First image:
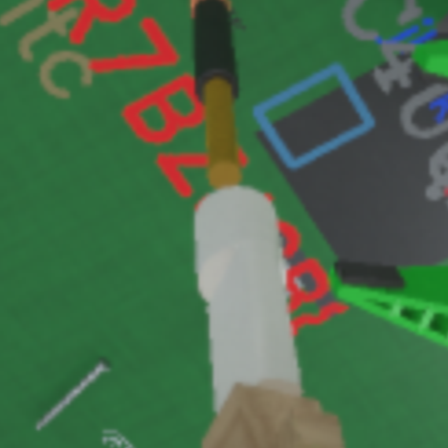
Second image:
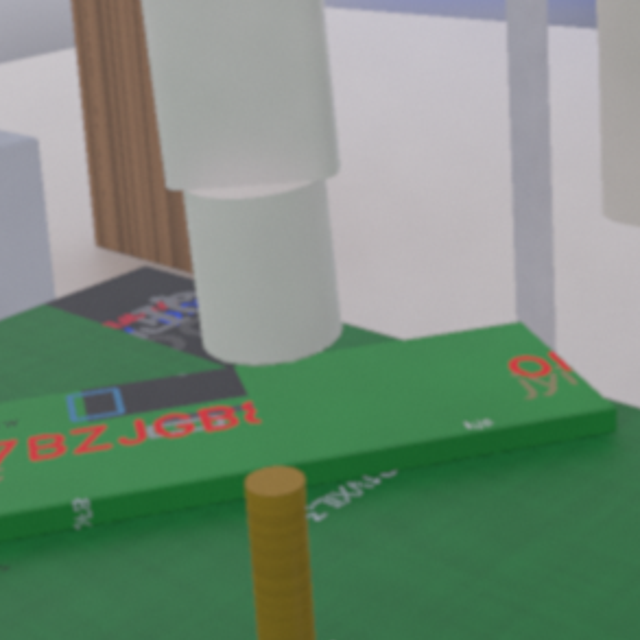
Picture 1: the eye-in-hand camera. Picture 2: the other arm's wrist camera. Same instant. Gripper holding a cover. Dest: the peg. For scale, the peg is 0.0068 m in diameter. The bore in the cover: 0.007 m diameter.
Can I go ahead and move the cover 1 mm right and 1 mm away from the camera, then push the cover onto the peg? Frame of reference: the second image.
No. That move goes the wrong way. Swing the cover's back end 2° right, pivoting on its leading end. Move the cover 1 mm left and 1 mm away from the camera. Then push it straight on.
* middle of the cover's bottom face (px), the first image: (235, 219)
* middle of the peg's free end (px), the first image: (224, 176)
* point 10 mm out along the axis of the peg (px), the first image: (227, 201)
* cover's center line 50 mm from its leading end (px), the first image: (257, 407)
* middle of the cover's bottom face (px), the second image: (273, 336)
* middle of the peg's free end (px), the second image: (274, 480)
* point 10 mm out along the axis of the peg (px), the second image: (268, 399)
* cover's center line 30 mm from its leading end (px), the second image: (241, 74)
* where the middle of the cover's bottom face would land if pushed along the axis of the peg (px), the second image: (283, 484)
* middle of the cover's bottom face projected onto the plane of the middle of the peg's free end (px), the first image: (230, 172)
